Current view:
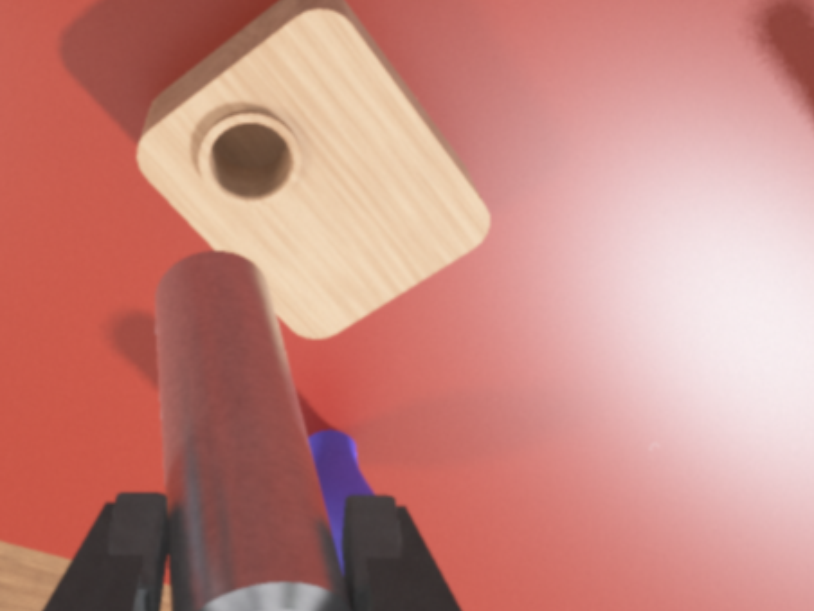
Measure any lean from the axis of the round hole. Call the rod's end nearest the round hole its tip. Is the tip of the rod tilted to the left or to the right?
The tip is tilted to the left.
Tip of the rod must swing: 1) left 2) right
2
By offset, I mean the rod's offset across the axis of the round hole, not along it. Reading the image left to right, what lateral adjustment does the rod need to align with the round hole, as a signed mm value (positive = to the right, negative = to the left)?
+7 mm
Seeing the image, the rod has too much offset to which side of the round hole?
The left
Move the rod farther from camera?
Yes
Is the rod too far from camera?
No
